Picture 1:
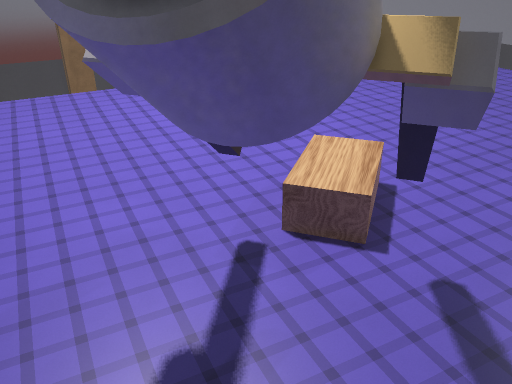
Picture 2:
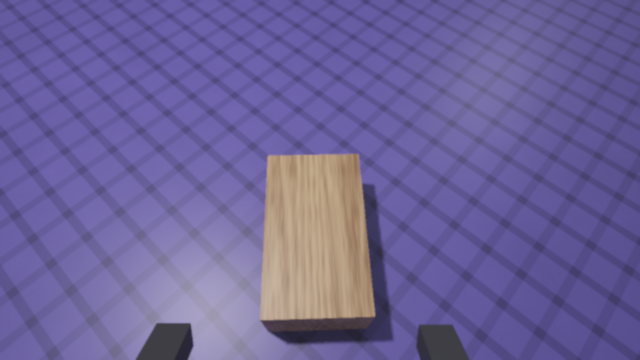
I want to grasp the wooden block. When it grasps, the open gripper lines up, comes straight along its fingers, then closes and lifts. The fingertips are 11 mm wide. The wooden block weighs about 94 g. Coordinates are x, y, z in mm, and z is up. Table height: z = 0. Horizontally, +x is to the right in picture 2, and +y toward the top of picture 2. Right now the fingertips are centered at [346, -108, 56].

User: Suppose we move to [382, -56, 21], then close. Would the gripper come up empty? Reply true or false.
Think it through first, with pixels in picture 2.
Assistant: Open fingertips: [296, 240] and [456, 241]
Their height above the table: 21 mm
Way in: a finger hits the wooden block at [293, 276].
Answer: true

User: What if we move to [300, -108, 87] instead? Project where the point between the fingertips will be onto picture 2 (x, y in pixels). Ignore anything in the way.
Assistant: [158, 319]

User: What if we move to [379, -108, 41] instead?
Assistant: [383, 339]
